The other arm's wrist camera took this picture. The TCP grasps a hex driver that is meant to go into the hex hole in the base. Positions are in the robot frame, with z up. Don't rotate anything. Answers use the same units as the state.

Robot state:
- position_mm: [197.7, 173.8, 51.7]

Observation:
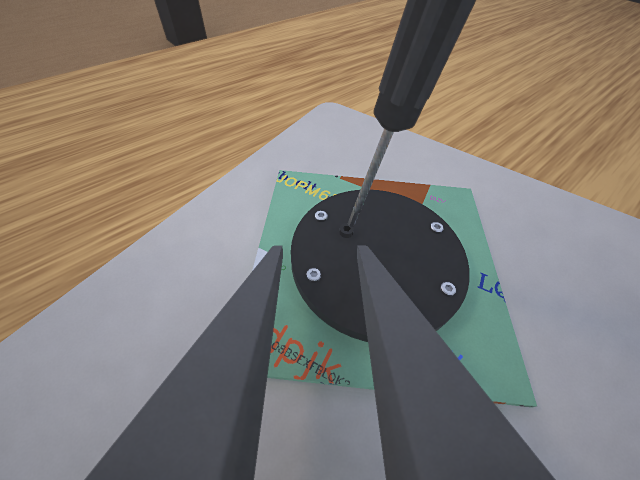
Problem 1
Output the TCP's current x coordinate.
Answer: 197.7 mm
